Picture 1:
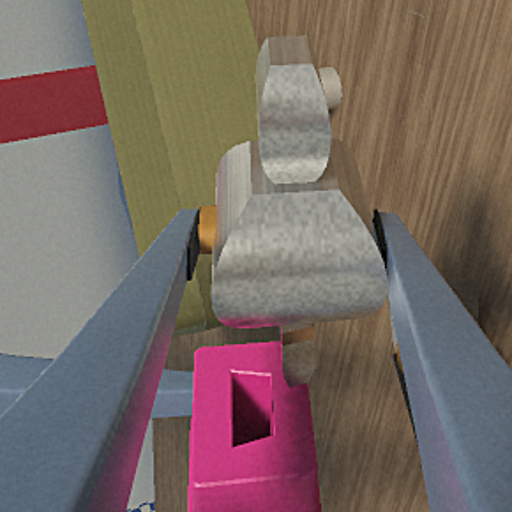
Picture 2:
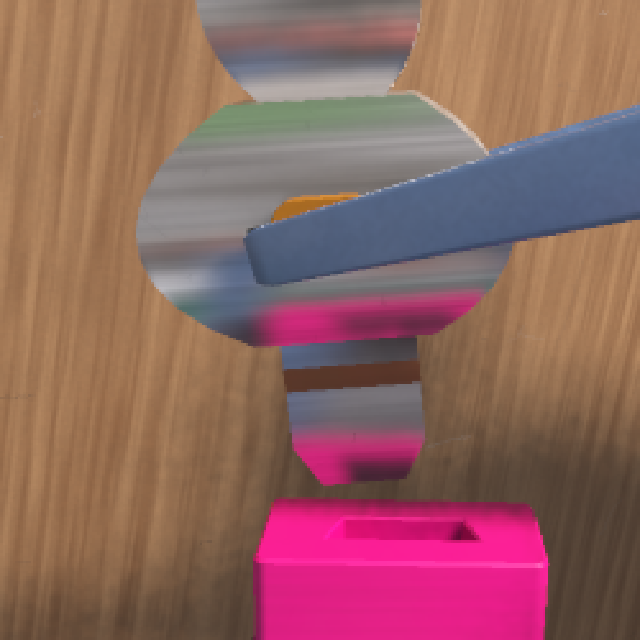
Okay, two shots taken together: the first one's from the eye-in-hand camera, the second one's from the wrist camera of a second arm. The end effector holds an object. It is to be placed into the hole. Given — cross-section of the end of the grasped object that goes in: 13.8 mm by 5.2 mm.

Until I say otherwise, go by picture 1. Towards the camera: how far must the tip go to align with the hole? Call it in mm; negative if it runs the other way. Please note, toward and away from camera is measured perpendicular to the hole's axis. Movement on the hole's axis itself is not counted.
4.6
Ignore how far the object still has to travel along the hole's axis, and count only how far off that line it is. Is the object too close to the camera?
No.
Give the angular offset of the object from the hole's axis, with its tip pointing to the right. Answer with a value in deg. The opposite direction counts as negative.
2
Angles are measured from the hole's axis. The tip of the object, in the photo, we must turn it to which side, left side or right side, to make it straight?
left
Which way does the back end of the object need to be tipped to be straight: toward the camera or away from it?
The back end needs to be tipped toward the camera.
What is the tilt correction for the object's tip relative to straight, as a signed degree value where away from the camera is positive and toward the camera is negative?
+6°
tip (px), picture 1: (297, 368)
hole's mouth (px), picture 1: (252, 405)
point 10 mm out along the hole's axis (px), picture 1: (251, 361)
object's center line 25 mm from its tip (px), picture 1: (294, 243)
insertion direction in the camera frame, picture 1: [-0.06, 0.87, 0.49]
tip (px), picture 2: (365, 477)
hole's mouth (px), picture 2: (403, 528)
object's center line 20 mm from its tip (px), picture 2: (345, 292)
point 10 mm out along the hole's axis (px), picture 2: (405, 434)
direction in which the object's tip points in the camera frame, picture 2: [0.06, 0.94, 0.33]
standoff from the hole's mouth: 3.0 mm
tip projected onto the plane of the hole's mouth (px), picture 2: (365, 503)
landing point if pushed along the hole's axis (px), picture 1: (297, 381)
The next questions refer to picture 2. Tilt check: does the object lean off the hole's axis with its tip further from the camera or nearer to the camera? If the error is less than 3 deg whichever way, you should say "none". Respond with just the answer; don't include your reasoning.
none
